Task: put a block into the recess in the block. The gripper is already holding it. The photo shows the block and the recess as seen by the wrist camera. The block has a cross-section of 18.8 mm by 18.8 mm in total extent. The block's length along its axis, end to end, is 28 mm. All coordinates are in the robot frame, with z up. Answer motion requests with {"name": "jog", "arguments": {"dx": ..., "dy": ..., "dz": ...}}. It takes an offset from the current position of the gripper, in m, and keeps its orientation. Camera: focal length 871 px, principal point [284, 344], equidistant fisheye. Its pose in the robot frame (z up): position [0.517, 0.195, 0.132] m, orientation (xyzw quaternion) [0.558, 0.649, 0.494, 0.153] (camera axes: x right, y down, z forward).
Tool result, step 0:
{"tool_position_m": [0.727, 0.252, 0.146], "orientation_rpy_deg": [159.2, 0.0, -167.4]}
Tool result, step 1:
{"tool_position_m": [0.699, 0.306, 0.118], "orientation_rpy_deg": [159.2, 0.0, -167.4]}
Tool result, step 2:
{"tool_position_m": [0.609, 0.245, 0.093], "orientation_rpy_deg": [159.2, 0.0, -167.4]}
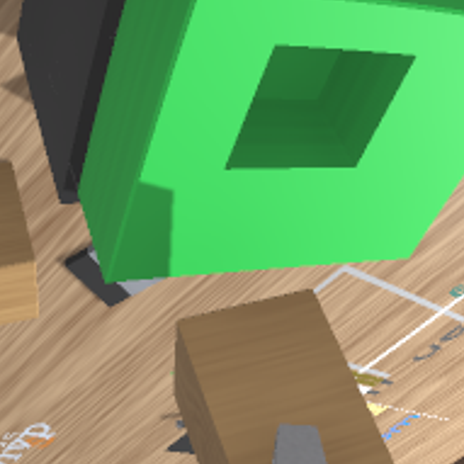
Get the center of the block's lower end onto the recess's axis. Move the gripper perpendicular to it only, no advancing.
{"name": "jog", "arguments": {"dx": -0.031, "dy": 0.005, "dz": 0.000}}
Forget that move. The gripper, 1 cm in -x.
{"name": "jog", "arguments": {"dx": -0.010, "dy": 0.000, "dz": 0.000}}
